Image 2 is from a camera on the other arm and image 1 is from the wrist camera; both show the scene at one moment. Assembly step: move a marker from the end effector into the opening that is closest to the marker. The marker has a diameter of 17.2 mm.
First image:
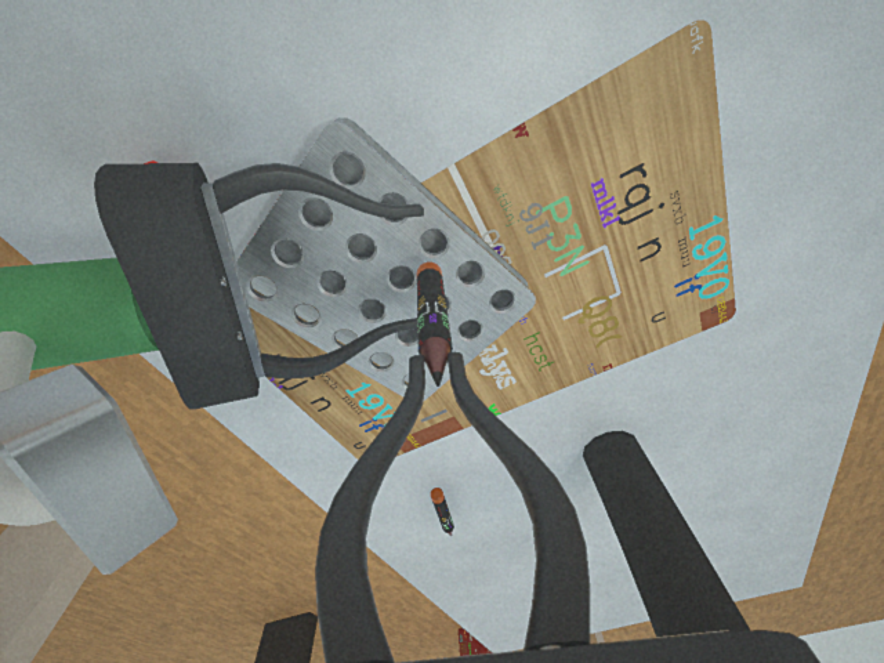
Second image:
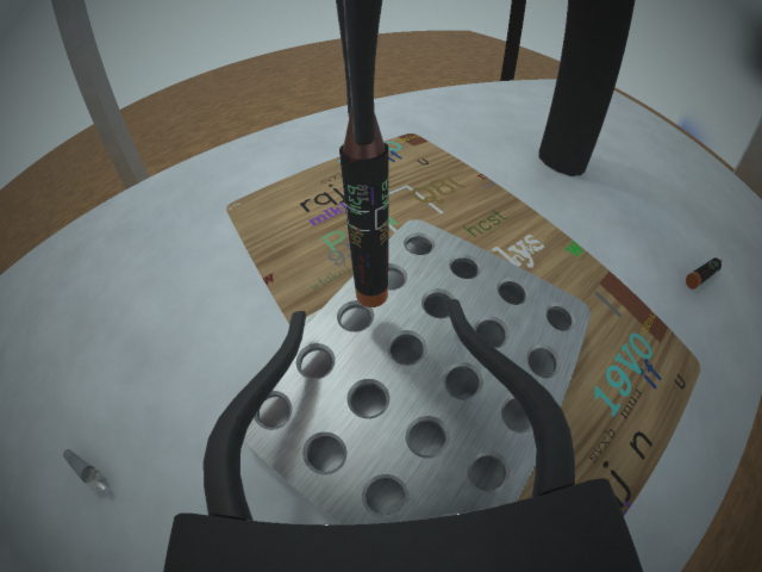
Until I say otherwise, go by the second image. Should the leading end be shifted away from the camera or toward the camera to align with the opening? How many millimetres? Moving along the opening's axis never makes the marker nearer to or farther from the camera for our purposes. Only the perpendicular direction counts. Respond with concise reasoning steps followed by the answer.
The second image: leading end at (372, 295), opening at (355, 315)
The first image: leading end at (429, 272), opening at (434, 243)
Let g be the gap along the axis, d the offset away from the second image's camera, and s the offset to the right in the second image
s ≈ 10.5 mm
In the second image it looks 9.6 mm out along the axis: 0.54 g + 0.84 d - 0.04 s = 9.6
In the first image it looks -5.8 mm across the axis (right is positive): 0.99 d - 0.11 s = -5.8
Solving: g = 25.9 mm, d = -4.7 mm
Answer: away, 4.7 mm
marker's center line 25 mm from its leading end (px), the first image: (430, 290)
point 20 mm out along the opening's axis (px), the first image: (435, 254)
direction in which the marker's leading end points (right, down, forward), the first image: [-0.06, -0.56, 0.82]
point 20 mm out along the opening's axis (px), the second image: (352, 296)
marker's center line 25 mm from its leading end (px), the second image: (370, 264)
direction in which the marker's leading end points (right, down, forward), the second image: [0.01, 0.61, 0.79]
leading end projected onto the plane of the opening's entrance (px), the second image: (373, 320)
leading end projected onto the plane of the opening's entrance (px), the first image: (428, 257)
